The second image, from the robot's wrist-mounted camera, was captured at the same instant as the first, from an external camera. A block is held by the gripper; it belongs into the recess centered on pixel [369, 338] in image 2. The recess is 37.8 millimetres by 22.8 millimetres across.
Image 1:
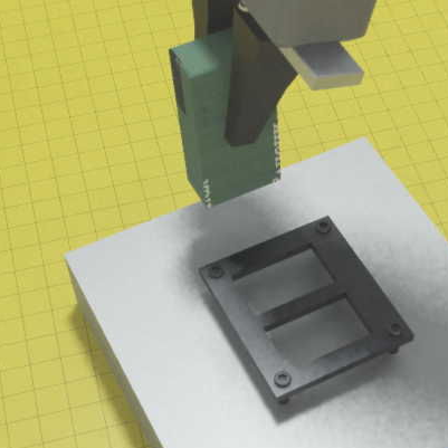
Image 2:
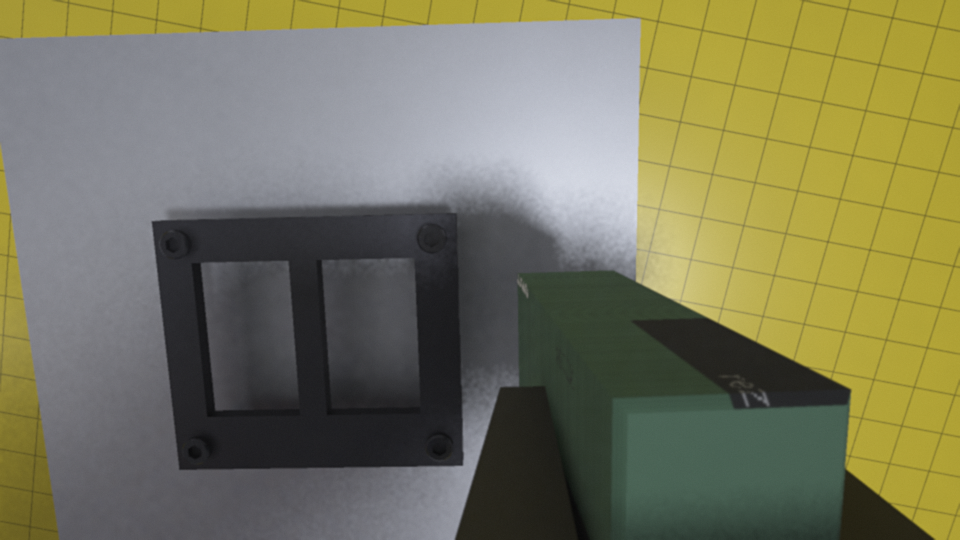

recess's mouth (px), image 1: (284, 278)
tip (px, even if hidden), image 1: (234, 181)
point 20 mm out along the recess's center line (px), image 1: (283, 247)
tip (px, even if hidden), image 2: (564, 353)
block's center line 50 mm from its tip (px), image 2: (648, 476)
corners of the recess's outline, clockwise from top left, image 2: (316, 260), (414, 258), (420, 413), (326, 415)
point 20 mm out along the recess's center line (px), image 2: (348, 364)
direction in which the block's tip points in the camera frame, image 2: [-0.04, -0.15, 0.99]
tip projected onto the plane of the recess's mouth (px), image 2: (555, 333)
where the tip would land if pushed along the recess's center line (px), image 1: (236, 207)
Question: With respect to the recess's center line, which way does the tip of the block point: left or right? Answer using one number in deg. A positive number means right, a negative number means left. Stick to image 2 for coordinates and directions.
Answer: -3
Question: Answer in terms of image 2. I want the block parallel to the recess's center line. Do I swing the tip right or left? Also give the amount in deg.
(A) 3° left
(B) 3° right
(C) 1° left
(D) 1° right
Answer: B
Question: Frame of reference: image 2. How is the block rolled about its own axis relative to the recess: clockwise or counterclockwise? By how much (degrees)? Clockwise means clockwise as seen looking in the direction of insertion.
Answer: 0°
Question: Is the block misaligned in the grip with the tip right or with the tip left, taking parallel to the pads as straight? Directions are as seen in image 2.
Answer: left
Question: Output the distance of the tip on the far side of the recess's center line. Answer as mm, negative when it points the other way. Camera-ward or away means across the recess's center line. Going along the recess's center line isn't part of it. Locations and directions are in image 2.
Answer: -9.0
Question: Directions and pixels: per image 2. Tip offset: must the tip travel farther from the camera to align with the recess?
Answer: yes
